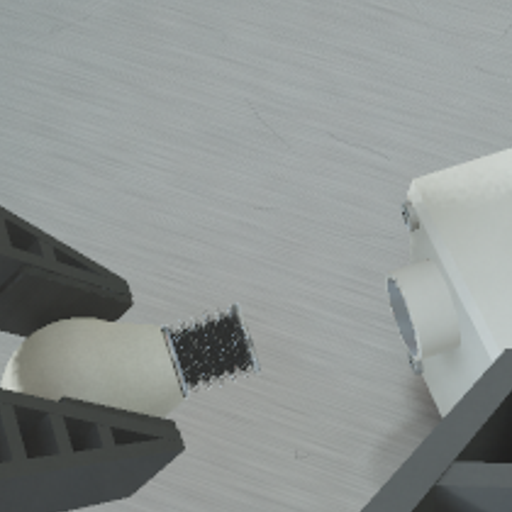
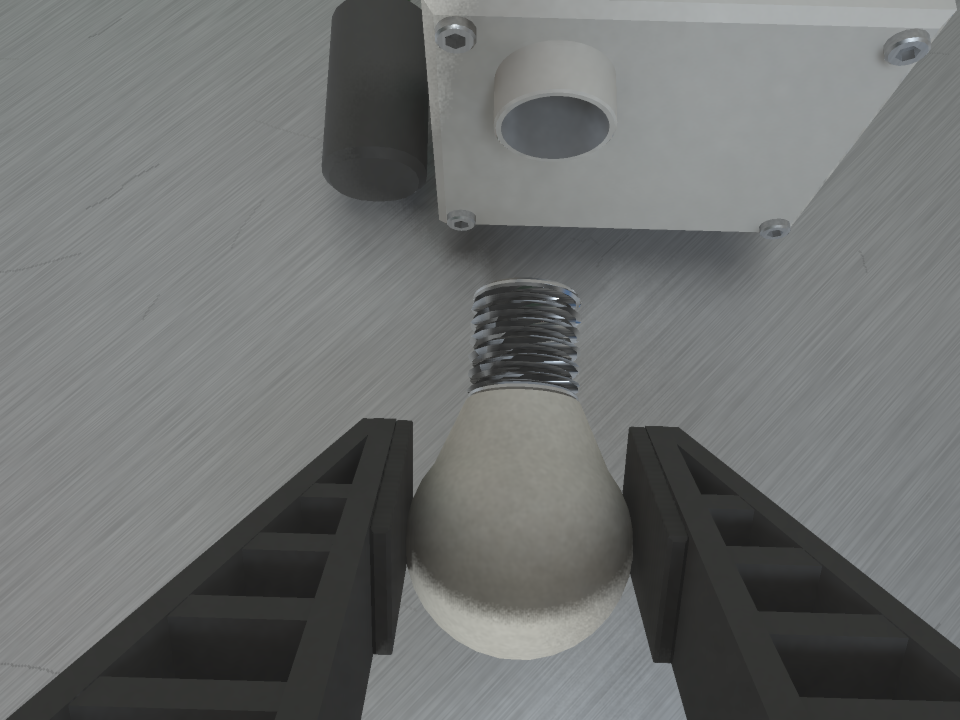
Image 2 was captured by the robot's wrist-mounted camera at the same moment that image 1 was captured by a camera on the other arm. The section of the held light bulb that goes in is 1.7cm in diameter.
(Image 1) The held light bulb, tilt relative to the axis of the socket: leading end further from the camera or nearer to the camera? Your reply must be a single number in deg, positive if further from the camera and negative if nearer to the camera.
-2
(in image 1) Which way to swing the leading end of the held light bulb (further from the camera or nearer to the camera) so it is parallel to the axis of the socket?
Further
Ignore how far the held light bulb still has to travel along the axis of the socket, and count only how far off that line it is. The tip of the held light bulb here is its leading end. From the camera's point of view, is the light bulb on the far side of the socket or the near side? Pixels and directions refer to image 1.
The near side
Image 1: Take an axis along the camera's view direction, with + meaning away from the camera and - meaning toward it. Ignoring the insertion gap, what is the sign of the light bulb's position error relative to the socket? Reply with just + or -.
-
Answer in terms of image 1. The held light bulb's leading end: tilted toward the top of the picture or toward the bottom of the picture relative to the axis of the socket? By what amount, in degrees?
0°
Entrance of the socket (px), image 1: [402, 317]
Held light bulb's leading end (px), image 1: [249, 337]
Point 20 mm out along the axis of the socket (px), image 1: [317, 346]
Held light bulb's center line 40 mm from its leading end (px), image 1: [64, 398]
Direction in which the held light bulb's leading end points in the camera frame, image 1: [0.92, -0.31, 0.25]
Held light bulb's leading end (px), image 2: [526, 297]
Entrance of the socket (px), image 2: [554, 129]
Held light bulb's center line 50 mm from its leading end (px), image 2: [514, 640]
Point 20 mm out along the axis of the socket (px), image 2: [555, 234]
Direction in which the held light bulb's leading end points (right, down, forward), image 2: [0.05, -0.95, 0.30]
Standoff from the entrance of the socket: 33.5 mm
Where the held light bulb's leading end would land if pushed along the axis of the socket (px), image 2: [528, 111]
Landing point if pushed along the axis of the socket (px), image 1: [393, 288]
